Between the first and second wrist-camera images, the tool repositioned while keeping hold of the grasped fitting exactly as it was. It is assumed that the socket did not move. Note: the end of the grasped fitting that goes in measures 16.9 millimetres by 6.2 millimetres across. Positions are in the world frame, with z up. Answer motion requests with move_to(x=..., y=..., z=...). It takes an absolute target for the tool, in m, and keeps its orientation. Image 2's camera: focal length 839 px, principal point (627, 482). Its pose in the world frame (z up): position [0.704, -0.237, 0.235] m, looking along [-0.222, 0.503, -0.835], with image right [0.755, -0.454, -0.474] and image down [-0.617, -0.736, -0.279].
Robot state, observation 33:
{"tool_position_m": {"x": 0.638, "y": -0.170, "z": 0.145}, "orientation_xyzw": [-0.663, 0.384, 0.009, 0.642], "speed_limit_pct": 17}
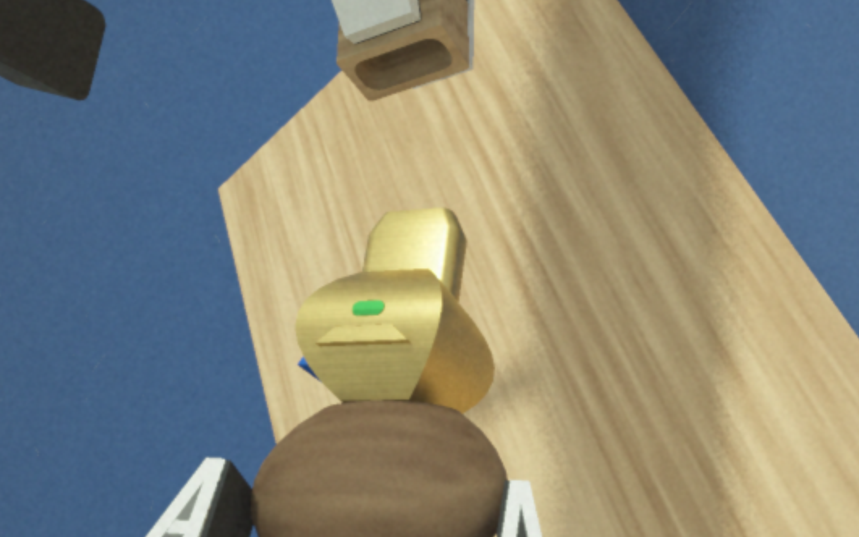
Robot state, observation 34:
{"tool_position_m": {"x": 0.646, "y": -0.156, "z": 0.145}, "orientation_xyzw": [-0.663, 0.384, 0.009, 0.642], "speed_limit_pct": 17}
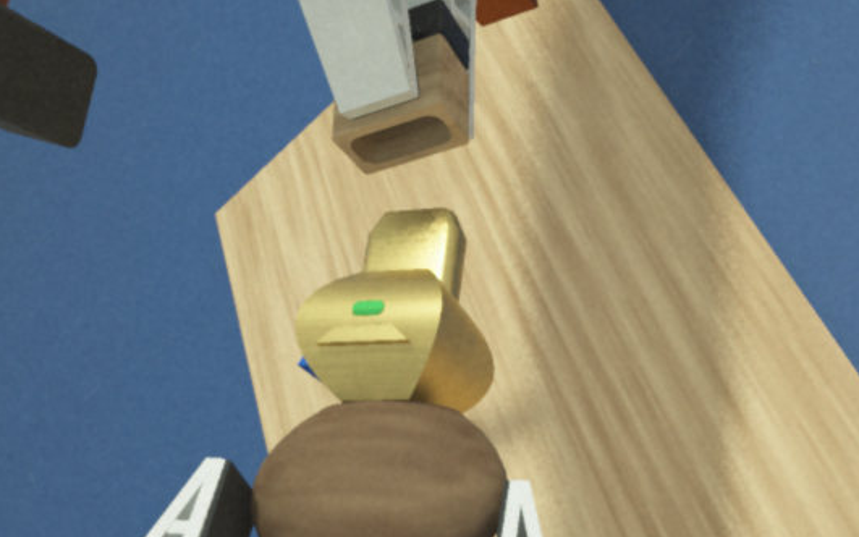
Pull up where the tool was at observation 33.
{"x": 0.638, "y": -0.170, "z": 0.145}

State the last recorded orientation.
[-0.663, 0.384, 0.009, 0.642]

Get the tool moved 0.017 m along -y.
move_to(x=0.646, y=-0.173, z=0.145)
